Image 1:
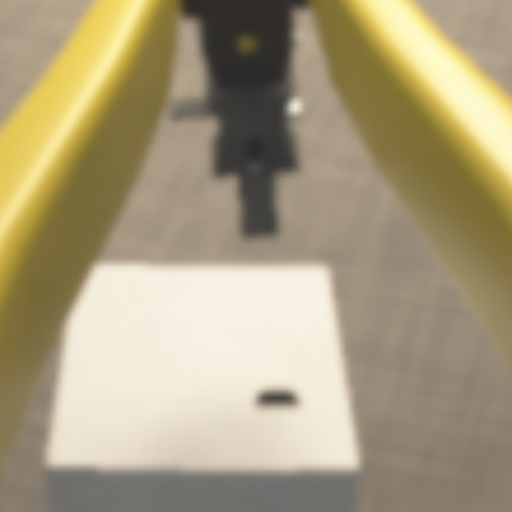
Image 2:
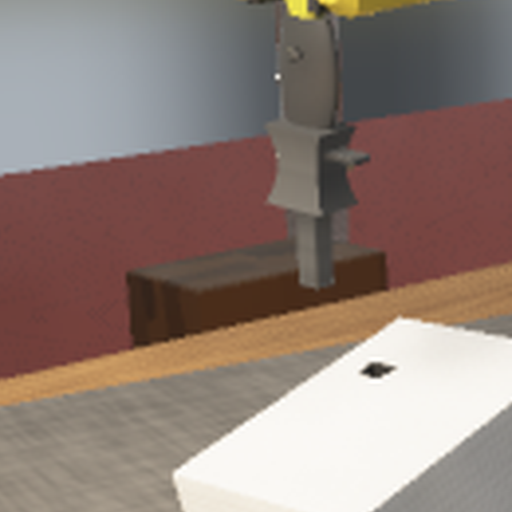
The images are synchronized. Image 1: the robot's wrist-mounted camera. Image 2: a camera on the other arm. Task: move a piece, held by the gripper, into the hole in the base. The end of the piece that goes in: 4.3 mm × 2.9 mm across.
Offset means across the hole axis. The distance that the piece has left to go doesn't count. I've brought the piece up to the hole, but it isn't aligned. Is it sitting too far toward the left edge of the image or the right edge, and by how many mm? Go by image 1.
The left edge, 2.9 mm

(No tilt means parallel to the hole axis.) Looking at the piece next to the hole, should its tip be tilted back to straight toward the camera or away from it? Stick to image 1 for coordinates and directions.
Its tip should be tilted back toward the camera.

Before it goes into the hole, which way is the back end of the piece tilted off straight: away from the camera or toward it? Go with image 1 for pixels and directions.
The back end is tilted 11.1° toward the camera.

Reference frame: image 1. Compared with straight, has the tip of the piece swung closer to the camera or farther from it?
farther

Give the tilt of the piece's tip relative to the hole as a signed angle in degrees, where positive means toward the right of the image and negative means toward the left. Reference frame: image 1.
+4.4°

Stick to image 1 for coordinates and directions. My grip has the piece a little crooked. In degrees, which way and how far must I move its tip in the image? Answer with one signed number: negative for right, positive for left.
4.4°

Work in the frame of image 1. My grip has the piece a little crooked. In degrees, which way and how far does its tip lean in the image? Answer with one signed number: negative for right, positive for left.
-4.4°

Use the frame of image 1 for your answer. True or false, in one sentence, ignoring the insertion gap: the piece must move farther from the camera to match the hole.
False, it must not move farther from the camera.

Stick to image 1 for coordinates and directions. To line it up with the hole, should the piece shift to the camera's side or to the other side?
the camera's side
